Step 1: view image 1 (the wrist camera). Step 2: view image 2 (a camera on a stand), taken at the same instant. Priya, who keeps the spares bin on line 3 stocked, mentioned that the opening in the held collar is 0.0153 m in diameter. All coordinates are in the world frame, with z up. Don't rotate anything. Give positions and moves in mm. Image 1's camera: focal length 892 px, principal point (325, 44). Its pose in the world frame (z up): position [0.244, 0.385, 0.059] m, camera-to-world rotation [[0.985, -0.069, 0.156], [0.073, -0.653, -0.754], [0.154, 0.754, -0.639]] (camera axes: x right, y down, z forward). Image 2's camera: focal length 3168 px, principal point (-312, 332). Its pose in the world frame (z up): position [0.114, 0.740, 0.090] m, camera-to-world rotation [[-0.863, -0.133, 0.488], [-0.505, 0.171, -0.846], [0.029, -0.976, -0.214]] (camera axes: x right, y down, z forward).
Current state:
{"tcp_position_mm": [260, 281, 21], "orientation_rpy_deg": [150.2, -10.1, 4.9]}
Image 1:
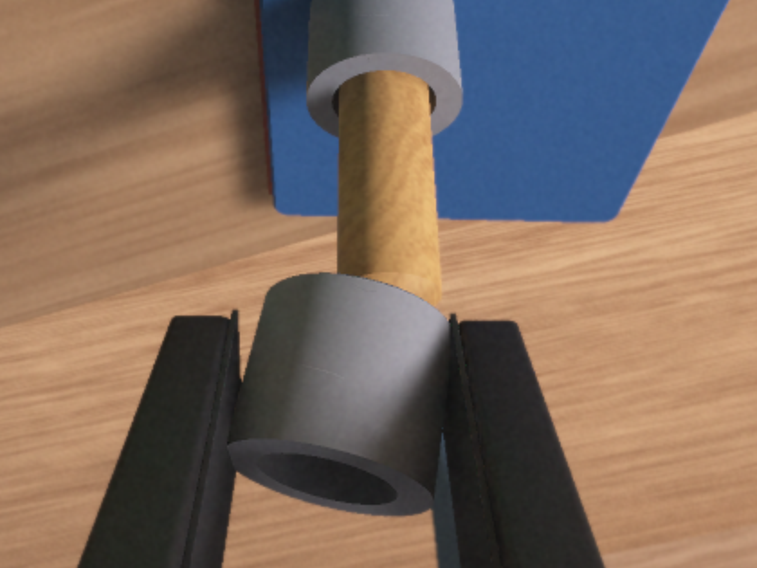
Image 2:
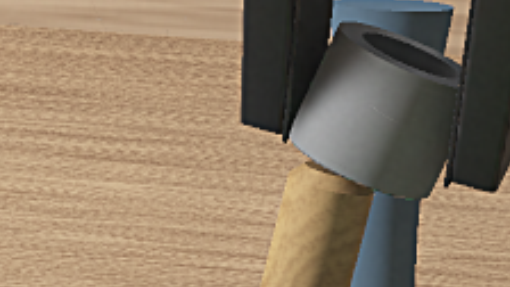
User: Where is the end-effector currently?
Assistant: [260, 281, 21]
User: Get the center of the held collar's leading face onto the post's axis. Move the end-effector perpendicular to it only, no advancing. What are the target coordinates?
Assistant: [264, 278, 22]
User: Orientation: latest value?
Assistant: [150.2, -10.1, 4.9]
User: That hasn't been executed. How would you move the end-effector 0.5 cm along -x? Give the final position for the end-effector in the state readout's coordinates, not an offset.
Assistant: [255, 281, 21]
